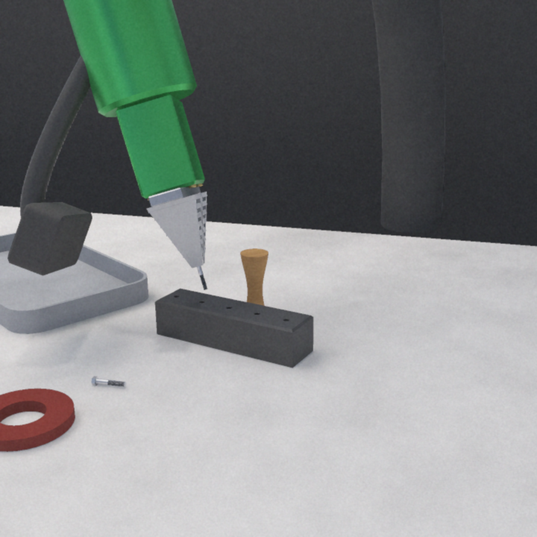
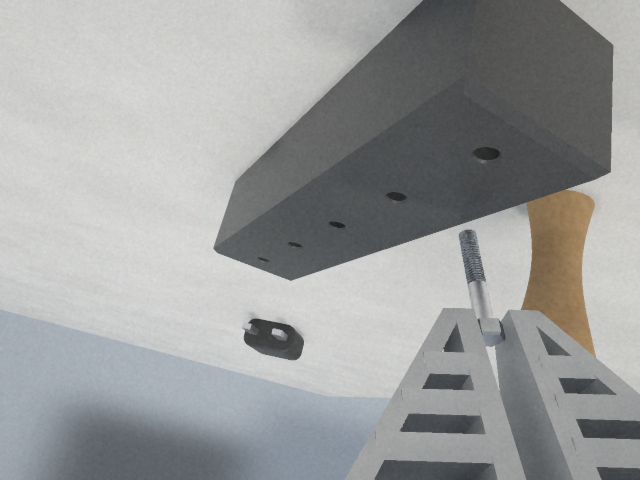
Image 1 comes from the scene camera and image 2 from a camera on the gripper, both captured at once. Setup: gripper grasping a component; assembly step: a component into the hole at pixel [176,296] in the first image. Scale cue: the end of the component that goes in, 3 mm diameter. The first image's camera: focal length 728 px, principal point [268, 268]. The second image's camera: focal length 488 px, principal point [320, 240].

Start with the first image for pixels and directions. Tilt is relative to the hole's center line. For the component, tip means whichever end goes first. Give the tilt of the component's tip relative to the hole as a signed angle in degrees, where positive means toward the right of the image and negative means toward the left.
+14°
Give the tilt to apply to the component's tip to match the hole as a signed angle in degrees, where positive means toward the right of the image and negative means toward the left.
-14°
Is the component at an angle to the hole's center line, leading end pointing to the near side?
yes
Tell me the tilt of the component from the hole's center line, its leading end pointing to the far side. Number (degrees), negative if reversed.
-13
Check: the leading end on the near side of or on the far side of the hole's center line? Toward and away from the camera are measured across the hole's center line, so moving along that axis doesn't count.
far side
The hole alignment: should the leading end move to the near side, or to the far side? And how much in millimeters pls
near side, 0.6 mm
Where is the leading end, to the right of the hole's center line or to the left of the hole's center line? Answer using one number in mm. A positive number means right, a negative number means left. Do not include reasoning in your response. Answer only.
19.2
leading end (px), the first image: [205, 289]
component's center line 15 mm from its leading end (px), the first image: [199, 267]
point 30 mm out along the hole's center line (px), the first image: [173, 252]
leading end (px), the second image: [467, 234]
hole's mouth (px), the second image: [486, 155]
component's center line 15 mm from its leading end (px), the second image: [482, 312]
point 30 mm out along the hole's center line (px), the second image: [458, 375]
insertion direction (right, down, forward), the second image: [0.23, -0.91, 0.35]
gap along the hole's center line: 3.4 mm
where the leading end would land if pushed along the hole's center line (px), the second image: [469, 216]
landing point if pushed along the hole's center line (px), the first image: [206, 294]
